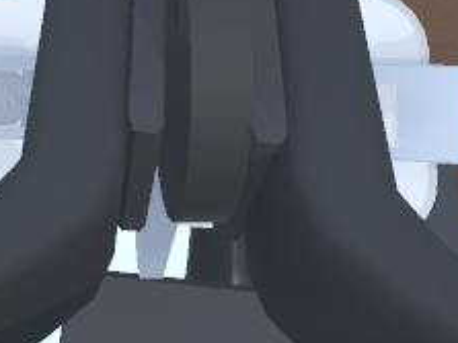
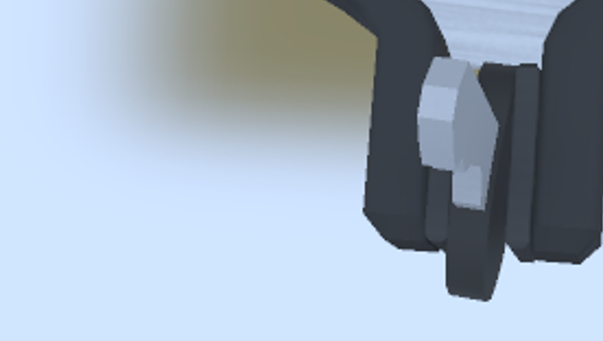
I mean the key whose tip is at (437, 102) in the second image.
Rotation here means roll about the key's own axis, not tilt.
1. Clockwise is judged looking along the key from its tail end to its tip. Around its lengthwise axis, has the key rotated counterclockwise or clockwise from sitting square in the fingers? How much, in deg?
Counterclockwise, 5°
